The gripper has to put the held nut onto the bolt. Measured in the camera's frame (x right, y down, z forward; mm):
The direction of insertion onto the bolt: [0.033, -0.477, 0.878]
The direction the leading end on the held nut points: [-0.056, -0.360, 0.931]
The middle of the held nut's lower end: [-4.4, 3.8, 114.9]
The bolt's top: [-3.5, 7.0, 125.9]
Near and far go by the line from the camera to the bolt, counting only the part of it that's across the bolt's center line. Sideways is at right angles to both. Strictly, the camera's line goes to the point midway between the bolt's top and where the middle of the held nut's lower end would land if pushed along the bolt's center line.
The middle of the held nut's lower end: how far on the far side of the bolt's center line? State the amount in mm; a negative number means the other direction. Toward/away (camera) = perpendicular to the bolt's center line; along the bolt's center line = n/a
-8.0

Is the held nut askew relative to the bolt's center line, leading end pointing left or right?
Left

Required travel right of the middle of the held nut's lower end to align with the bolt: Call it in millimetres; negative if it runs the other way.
1.5

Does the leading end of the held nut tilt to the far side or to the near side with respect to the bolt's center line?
Far side
